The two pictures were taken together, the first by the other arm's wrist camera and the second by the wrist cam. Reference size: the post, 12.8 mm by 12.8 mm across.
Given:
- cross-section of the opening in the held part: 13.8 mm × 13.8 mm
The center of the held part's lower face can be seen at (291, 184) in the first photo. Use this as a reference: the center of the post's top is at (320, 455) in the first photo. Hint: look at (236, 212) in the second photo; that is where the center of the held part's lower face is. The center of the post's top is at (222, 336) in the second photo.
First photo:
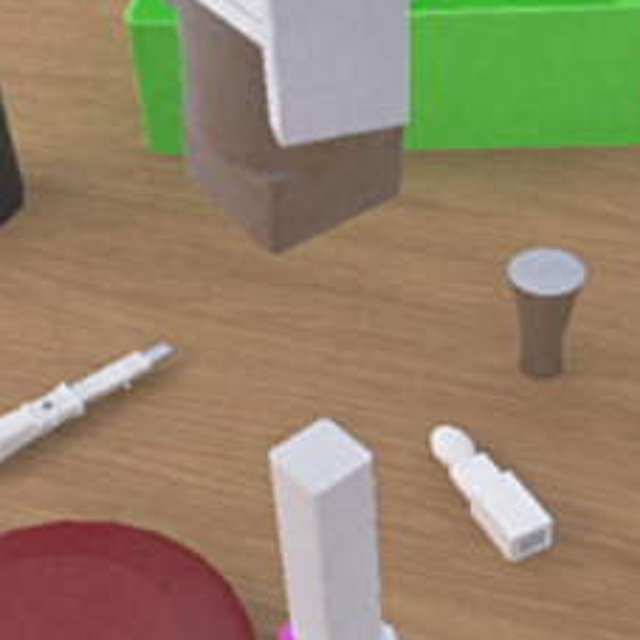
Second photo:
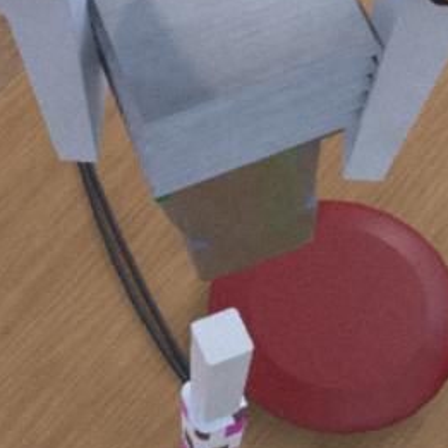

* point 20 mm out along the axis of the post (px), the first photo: (311, 366)
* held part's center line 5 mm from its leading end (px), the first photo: (291, 155)
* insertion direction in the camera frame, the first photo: [0.09, 0.79, 0.61]
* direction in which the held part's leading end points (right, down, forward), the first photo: [0.03, 0.73, 0.68]
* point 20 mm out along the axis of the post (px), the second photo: (226, 300)
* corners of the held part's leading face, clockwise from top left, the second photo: (161, 185), (271, 143), (316, 241), (201, 285)
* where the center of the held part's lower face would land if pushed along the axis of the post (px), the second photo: (222, 334)
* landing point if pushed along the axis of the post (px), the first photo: (317, 455)
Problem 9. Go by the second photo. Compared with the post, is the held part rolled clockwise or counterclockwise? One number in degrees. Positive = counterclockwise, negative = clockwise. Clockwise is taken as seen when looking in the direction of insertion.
-3
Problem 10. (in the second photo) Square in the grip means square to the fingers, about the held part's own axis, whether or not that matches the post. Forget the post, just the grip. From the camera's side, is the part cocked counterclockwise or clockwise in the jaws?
counterclockwise
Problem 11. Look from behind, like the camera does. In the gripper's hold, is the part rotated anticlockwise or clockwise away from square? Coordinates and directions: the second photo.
It's rotated anticlockwise by 24 degrees.
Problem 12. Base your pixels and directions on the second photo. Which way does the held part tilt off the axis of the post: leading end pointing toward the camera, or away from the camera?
away
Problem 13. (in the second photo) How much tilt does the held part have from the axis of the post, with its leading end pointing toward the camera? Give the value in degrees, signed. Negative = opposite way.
-3
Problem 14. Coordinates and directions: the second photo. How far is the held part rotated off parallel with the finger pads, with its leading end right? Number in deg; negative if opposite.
6
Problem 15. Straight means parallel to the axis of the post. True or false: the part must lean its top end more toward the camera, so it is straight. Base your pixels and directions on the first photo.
False
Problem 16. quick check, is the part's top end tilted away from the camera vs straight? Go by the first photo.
no
